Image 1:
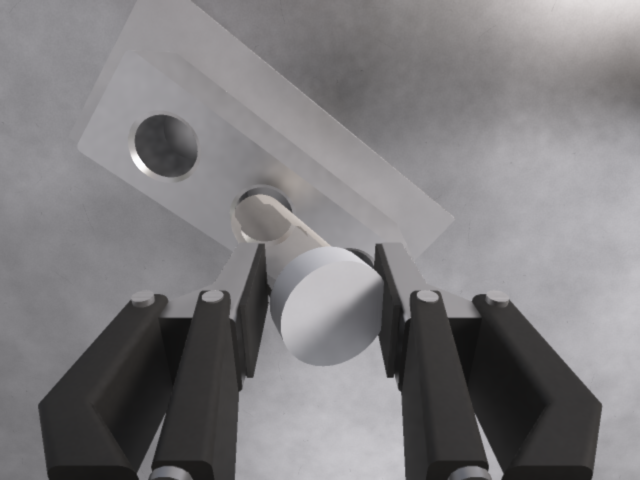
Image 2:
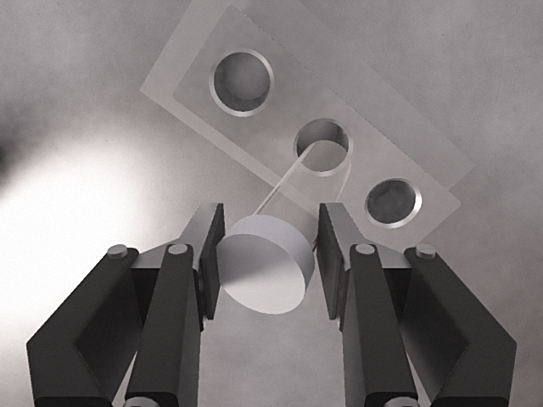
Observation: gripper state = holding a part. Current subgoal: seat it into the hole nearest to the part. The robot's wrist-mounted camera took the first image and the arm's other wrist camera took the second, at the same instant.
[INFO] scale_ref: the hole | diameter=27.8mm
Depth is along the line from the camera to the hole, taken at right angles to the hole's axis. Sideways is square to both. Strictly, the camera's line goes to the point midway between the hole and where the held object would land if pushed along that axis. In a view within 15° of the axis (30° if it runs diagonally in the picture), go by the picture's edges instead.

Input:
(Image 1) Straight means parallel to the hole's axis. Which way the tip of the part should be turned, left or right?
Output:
It should be turned to the right.

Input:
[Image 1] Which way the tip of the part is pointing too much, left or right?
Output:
It points too much to the left.

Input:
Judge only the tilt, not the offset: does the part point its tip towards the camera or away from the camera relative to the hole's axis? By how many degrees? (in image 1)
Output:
away, 12.6°

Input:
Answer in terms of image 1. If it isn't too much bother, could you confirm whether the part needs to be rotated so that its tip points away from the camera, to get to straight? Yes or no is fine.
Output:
No

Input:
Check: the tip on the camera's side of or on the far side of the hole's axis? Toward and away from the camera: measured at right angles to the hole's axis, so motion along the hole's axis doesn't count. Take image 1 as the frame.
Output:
camera's side

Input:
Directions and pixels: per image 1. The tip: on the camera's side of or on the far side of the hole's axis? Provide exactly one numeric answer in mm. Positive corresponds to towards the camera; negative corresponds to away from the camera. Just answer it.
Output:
3.1

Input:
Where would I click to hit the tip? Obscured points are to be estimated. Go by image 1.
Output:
x=258, y=221

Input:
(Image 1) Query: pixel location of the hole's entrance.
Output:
x=263, y=216

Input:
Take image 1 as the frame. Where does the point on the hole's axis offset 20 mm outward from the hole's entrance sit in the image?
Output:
x=257, y=233

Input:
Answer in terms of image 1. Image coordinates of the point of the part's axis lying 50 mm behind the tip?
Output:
x=293, y=262

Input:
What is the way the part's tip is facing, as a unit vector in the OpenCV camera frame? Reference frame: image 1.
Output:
[-0.36, -0.32, 0.87]

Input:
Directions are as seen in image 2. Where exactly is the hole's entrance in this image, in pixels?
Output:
x=323, y=148

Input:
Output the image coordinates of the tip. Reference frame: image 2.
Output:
x=326, y=163

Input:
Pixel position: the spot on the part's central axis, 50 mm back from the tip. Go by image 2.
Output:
x=294, y=214

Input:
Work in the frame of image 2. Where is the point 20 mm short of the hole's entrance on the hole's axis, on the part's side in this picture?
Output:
x=328, y=160

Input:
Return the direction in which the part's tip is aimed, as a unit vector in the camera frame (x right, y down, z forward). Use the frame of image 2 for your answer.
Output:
[0.36, -0.47, 0.80]

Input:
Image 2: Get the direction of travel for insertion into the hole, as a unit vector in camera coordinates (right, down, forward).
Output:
[0.00, -0.44, 0.90]

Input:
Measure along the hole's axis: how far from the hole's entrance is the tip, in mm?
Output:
14.2 mm

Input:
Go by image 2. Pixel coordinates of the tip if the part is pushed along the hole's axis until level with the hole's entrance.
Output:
x=322, y=154

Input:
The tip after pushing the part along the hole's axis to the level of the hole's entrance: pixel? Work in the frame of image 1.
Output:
x=263, y=210
